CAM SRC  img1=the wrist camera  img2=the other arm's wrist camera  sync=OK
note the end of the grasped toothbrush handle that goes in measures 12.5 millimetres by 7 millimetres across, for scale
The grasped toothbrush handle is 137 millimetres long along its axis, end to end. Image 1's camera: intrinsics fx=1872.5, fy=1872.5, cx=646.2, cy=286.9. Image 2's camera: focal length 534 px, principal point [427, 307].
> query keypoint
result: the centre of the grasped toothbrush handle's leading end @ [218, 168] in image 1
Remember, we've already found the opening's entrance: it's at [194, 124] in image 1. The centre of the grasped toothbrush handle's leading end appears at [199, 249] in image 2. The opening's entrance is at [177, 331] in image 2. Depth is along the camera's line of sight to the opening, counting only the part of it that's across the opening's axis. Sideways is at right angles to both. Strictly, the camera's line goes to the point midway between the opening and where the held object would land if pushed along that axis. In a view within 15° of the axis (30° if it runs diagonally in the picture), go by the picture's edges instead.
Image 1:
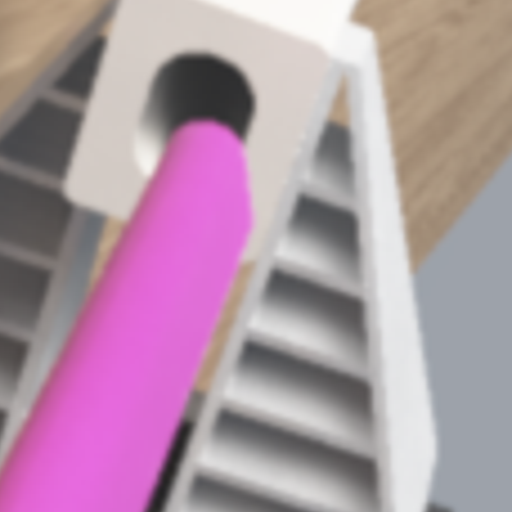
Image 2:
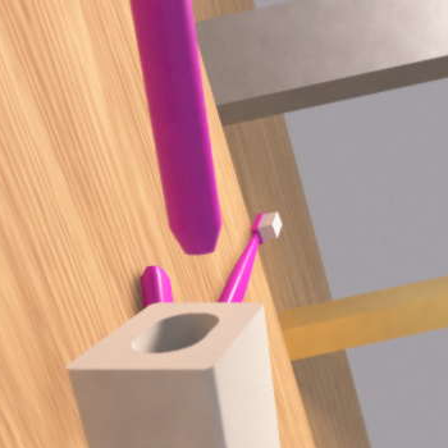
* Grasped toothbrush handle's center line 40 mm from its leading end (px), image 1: [107, 417]
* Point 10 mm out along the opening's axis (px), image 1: [171, 171]
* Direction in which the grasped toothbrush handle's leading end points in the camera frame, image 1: [0.00, -0.49, 0.87]
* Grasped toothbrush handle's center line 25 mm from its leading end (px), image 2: [171, 64]
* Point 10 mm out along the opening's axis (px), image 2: [166, 267]
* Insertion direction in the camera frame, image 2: [0.00, 0.93, 0.35]
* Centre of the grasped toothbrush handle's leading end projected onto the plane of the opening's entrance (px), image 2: [211, 323]
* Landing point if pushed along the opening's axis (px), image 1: [243, 112]
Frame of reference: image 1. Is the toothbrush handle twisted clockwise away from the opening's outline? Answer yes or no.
No
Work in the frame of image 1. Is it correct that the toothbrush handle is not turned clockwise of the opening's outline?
Yes
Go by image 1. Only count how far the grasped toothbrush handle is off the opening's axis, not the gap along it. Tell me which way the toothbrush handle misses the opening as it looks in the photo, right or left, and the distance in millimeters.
Right, 4 millimeters
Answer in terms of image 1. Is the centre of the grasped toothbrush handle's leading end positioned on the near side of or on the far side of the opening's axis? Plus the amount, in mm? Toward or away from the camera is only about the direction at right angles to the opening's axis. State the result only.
Near side, 3 mm
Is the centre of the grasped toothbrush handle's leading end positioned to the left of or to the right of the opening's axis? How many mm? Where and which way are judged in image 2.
Right, 5 mm
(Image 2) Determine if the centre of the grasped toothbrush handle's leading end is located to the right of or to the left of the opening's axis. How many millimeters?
Right, 5 mm
